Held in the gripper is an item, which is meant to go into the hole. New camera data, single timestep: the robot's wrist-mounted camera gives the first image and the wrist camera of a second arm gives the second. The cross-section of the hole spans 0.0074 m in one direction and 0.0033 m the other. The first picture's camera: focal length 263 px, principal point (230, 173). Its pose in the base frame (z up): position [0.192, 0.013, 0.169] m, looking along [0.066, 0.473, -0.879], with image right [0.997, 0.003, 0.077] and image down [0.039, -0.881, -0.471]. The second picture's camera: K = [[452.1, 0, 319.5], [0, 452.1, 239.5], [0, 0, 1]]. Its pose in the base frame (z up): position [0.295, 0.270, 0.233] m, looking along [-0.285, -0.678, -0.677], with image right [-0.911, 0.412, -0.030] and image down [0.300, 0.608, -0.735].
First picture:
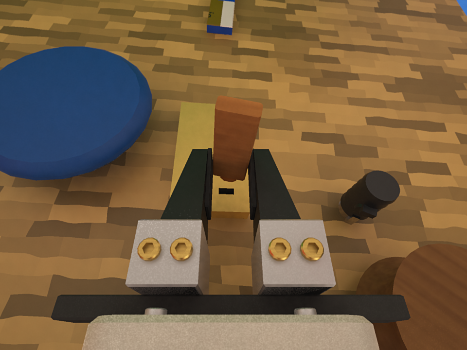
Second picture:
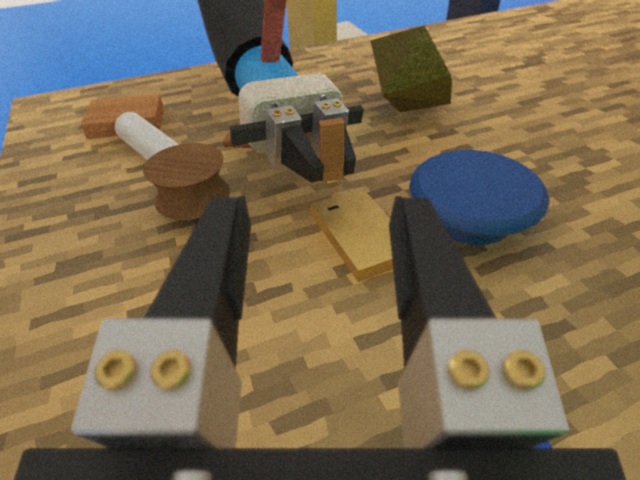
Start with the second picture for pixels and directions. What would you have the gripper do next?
Roll the item 10° counterclockwise, as seen from its rear end. Shift the item 0.6 mm right and 1.6 mm to the near side. Then guide it straight in.

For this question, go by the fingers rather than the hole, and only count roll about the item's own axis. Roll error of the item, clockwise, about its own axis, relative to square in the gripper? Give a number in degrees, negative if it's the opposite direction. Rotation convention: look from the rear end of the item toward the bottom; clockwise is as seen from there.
10

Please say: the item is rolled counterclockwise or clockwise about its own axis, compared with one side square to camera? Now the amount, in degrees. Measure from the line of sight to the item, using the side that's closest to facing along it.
Can't tell exactly from this view: somewhere between 11° clockwise and 24° counterclockwise. I'd look again from closer, or from another side.

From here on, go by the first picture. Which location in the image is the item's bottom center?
(228, 180)

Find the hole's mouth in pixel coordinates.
(226, 191)

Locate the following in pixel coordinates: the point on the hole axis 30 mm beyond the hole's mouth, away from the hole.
(231, 159)

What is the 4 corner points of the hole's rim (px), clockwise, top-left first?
(218, 187), (233, 188), (233, 194), (218, 194)

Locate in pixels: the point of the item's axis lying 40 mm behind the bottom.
(237, 117)

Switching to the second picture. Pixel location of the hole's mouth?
(333, 207)

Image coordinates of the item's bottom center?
(331, 187)

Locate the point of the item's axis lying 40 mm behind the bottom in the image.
(331, 129)

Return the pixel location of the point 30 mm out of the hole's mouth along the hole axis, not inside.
(332, 168)

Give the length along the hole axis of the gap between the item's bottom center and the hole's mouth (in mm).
15.2 mm

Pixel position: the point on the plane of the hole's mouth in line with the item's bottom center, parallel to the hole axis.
(332, 206)

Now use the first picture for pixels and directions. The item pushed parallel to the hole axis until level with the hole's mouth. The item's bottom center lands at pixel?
(226, 194)
